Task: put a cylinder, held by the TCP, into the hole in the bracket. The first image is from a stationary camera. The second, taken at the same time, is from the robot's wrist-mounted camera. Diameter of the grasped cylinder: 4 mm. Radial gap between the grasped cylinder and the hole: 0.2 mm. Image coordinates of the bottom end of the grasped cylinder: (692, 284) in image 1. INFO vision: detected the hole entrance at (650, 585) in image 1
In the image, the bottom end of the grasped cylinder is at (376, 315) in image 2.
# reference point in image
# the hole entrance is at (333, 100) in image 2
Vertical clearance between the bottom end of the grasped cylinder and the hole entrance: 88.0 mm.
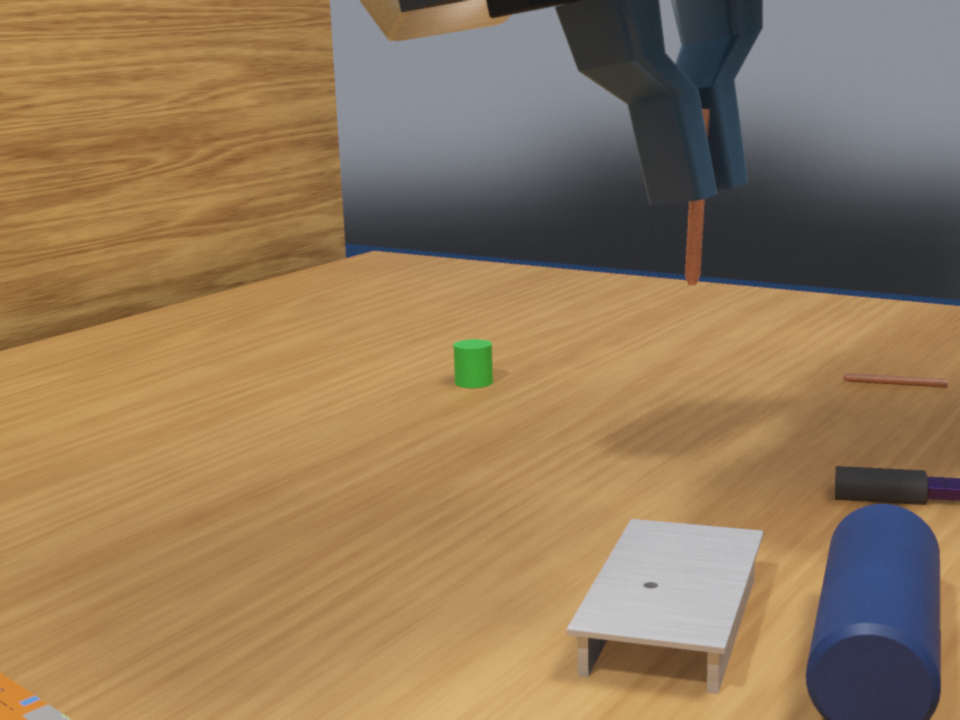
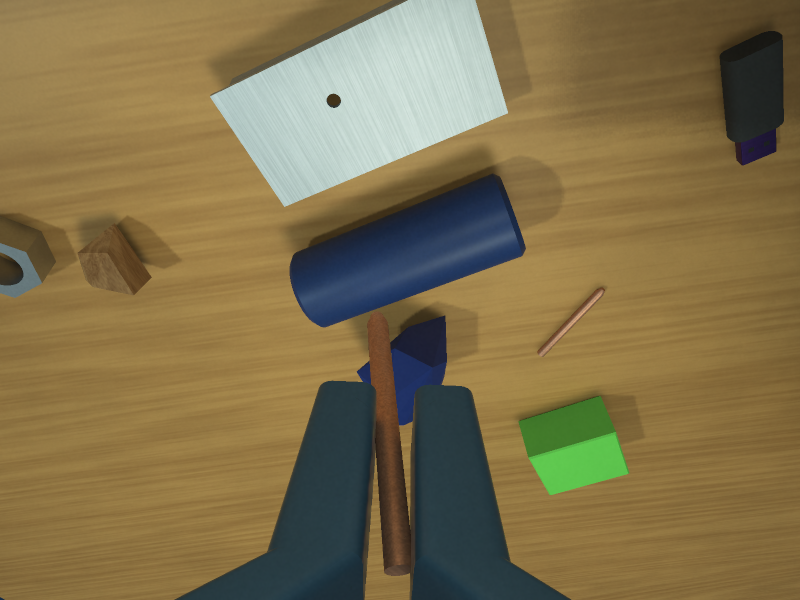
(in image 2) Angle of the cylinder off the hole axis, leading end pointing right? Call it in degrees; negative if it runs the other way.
-2
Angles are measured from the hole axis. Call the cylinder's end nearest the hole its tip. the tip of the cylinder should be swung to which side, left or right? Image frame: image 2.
right
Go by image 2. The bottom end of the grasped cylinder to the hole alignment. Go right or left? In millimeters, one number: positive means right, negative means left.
-10
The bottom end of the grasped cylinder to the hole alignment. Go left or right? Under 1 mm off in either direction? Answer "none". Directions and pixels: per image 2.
Left
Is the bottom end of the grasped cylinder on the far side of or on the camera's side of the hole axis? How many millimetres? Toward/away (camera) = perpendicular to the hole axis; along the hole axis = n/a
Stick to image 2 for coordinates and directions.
7 mm to the far side
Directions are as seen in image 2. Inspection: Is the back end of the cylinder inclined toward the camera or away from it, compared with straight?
The back end is inclined 2° away from the camera.
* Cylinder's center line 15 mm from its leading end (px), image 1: (695, 230)
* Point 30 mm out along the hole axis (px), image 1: (650, 488)
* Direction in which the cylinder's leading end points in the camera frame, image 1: [-0.01, 0.96, 0.27]
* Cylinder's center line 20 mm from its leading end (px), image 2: (384, 400)
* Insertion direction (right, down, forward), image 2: [-0.07, -0.67, 0.74]
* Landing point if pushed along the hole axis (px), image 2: (366, 122)
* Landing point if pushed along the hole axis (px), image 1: (689, 580)
